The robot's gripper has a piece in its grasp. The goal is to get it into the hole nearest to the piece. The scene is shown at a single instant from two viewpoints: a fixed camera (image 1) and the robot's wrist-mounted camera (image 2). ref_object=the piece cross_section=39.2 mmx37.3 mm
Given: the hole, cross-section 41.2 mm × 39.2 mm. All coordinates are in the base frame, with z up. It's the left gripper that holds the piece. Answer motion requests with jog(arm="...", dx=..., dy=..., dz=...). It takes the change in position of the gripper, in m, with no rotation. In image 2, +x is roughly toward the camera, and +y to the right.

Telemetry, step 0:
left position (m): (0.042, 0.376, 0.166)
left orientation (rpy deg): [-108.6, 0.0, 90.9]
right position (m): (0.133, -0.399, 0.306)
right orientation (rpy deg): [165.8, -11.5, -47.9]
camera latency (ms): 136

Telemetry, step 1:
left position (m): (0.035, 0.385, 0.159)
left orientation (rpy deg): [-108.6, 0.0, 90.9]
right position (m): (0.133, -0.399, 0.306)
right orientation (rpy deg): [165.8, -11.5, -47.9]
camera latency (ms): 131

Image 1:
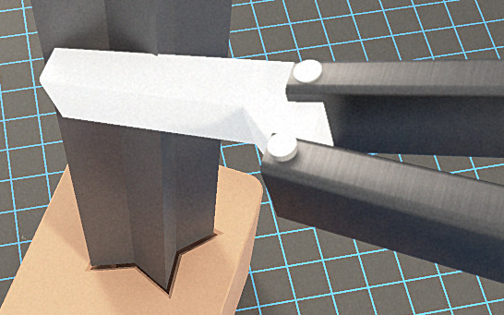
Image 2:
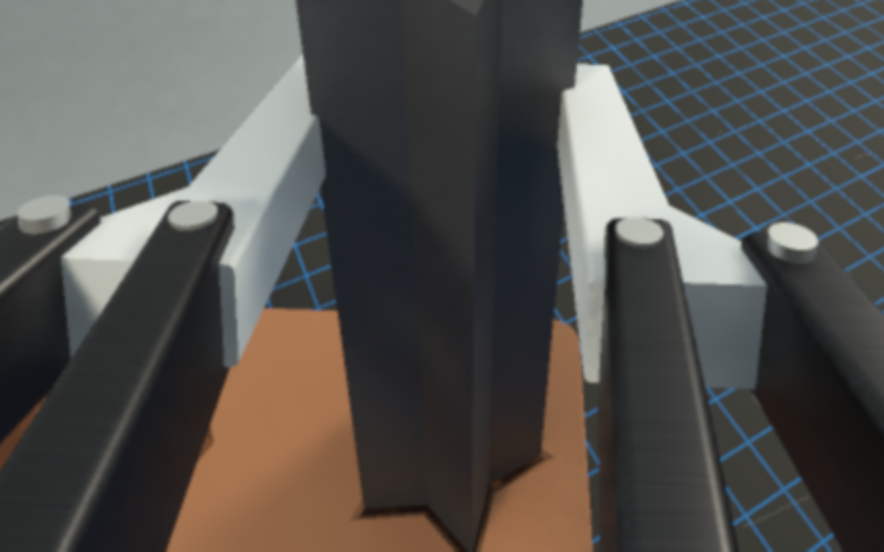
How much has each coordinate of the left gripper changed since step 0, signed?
(-0.007, 0.009, -0.007)

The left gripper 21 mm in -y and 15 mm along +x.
jog(arm="left", dx=0.015, dy=-0.021, dz=0.000)
